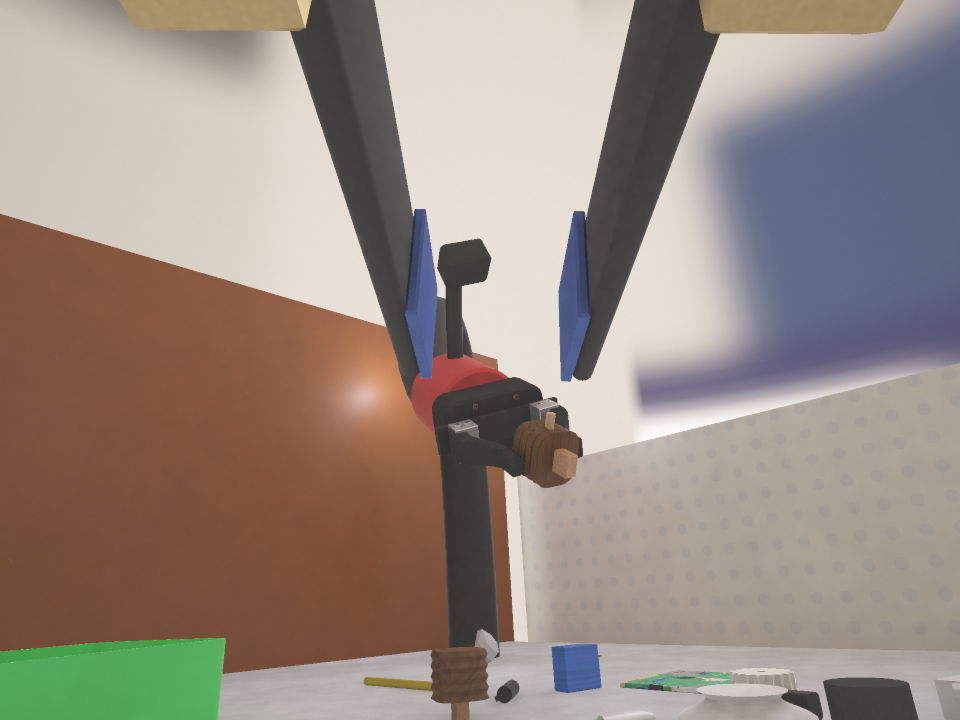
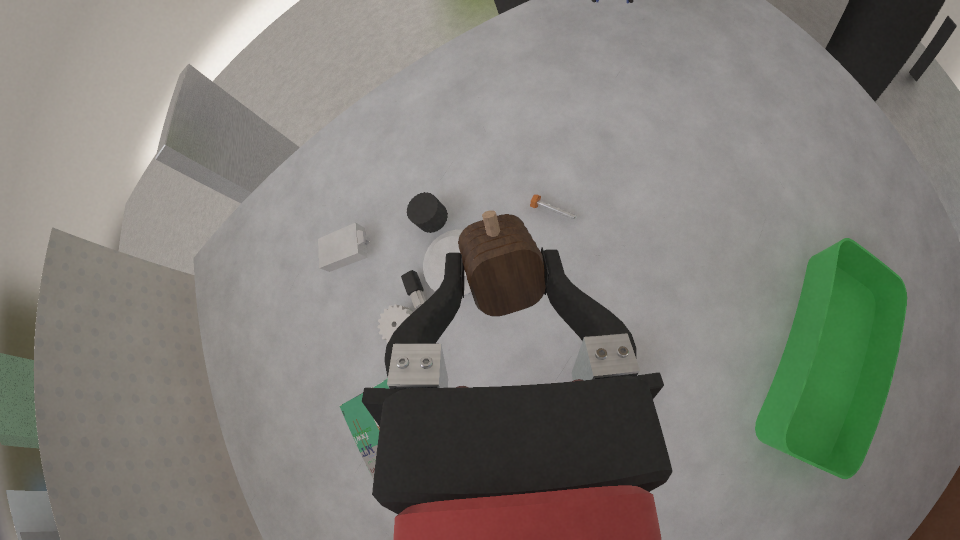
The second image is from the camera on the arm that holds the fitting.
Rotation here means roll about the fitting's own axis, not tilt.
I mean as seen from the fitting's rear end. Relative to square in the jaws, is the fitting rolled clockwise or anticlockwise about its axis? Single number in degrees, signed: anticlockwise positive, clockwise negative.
11
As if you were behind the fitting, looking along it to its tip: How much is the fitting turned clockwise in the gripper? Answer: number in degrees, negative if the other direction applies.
-11
